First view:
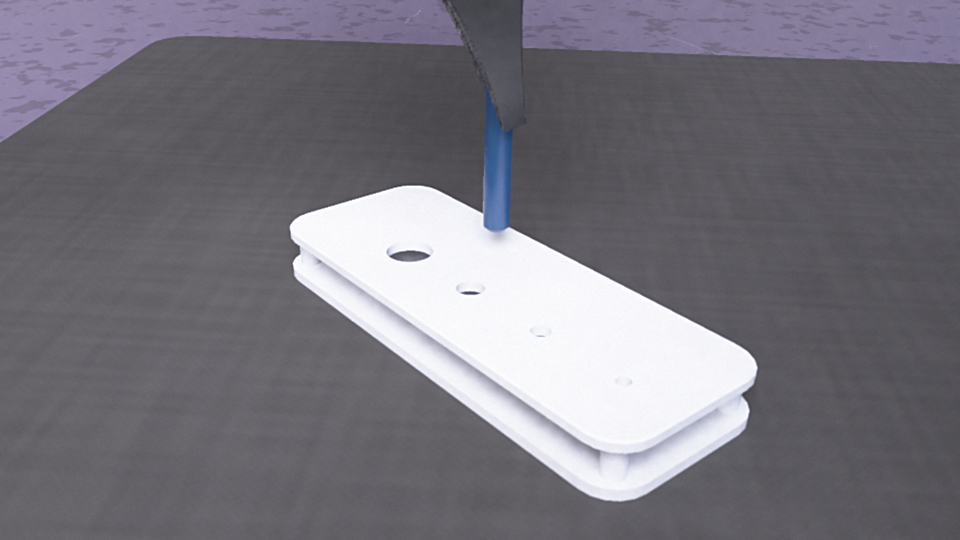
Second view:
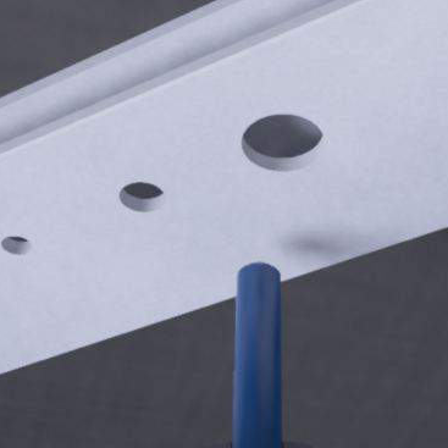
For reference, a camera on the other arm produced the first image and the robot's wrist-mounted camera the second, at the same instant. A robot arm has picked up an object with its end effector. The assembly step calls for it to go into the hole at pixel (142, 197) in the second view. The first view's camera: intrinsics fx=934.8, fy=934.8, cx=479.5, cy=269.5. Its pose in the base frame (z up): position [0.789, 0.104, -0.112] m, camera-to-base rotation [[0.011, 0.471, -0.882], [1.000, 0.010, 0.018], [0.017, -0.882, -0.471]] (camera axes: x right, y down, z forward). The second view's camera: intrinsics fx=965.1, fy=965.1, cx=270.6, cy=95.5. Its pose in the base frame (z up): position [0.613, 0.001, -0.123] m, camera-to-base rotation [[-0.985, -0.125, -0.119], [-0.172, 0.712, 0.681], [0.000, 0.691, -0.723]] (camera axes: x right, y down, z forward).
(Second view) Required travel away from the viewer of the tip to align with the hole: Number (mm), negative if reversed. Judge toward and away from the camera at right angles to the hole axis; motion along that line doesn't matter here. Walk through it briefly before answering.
The second view: tip at [259, 270], hole at [142, 197]
The first view: tip at [496, 228], hole at [470, 288]
Let g be the gap along the axis, d the offset away from the second view's camera, and s the offset to the right in the second view
s ≈ 16.9 mm
In the second view it looks 8.4 mm out along the axis: 0.77 g + 0.64 d - 0.05 s = 8.4
In the first view it looks 5.7 mm across the axis (right is positive): 1.0 d - 0.09 s = 5.7
Solving: g = 6.0 mm, d = 7.2 mm
=> -7.2
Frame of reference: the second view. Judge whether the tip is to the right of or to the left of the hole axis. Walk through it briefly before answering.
Tip at [259, 270], hole at [142, 197]
Gap along the axis ≈ 6.0 mm
Pushed straight in, it lands at [259, 236]
Its miss has a component of 119.3 px to the right
Scale that way ≈ 7.08 px/mm
Offset = 119.3 / 7.08 = 16.9 mm
=> Right
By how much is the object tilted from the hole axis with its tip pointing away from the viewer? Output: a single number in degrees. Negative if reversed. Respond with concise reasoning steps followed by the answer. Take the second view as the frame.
If it were straight, the object would be seen about 54° from end-on
It's seen about 54° from end-on
Its back end leans 54 - 54 = 0°
=> 0
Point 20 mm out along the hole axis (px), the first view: [471, 203]
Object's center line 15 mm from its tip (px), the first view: [497, 167]
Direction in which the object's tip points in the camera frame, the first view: [-0.02, 0.88, 0.47]
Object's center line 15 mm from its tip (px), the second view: [257, 366]
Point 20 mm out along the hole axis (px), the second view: [126, 321]
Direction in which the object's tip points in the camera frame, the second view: [0.00, -0.69, 0.72]
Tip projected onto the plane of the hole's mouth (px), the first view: [495, 251]
